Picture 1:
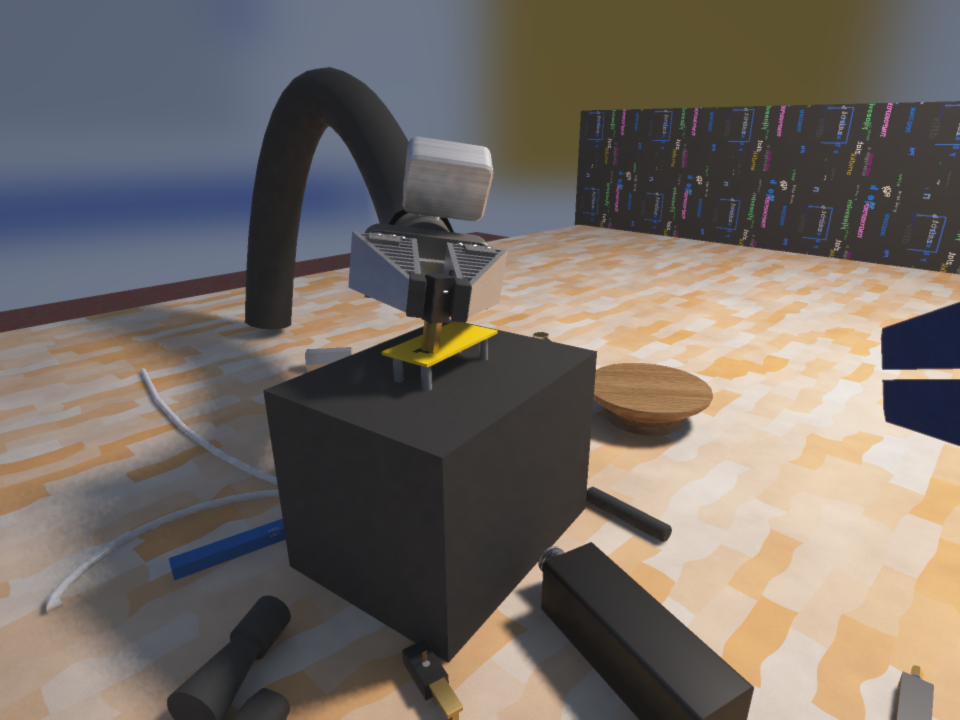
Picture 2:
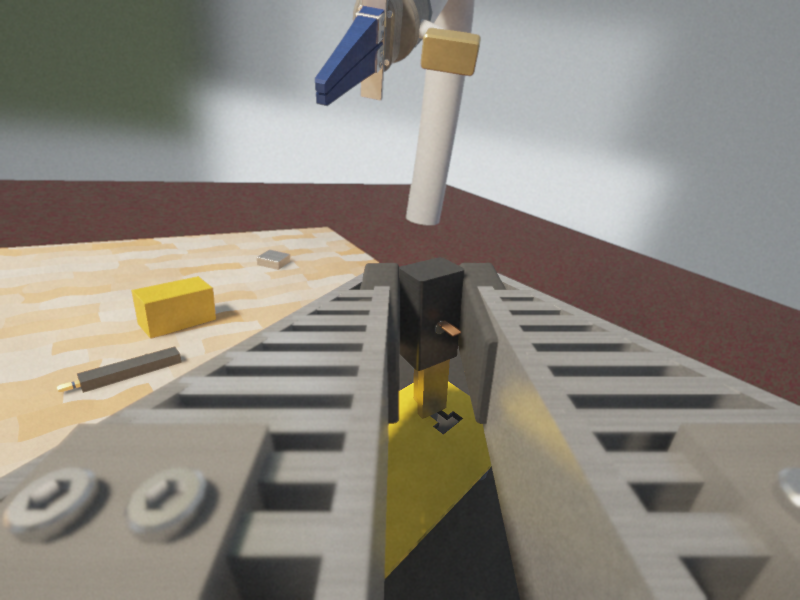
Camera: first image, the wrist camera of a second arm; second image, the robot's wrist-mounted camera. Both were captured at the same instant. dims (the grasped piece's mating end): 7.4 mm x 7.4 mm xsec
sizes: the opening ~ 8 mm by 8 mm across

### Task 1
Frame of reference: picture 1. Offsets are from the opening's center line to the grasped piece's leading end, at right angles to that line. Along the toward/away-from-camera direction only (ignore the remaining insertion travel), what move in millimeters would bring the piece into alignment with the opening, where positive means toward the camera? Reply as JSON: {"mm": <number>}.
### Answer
{"mm": -2.5}

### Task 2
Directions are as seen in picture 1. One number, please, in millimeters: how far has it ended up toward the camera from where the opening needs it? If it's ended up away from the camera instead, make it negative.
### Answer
+2.5 mm

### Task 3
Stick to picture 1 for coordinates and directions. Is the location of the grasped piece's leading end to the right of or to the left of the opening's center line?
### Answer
Right

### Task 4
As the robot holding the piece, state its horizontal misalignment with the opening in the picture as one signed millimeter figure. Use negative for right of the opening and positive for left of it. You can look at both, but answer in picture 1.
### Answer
-3.8 mm

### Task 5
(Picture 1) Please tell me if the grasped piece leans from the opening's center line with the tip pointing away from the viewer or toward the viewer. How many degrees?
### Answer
1° toward

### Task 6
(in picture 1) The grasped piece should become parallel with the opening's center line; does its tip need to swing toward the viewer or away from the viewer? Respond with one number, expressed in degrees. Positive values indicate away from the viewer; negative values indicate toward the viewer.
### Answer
1

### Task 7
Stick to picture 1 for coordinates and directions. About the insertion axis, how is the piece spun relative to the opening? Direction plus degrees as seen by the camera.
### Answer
CW 15°

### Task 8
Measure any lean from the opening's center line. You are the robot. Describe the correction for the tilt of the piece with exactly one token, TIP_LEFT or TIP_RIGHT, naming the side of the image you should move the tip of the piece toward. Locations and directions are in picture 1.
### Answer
TIP_RIGHT

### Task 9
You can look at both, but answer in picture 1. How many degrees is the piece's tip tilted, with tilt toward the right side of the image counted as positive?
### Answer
-8°
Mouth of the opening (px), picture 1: x=423, y=350
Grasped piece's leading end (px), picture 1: x=431, y=351
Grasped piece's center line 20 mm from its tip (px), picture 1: x=436, y=312
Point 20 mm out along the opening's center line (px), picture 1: x=422, y=312
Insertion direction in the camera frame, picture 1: [0.00, 0.93, 0.37]
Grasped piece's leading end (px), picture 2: x=425, y=405
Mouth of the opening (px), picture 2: x=440, y=416
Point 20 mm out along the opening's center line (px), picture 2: x=457, y=351
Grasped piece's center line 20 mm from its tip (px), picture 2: x=428, y=340
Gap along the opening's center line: 0.6 mm
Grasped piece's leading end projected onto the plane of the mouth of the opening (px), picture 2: x=425, y=407
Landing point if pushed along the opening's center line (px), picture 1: x=431, y=352

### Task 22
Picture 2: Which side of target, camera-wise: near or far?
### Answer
Far.

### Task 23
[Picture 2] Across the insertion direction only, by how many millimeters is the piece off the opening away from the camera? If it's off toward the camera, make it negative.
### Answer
+1.8 mm
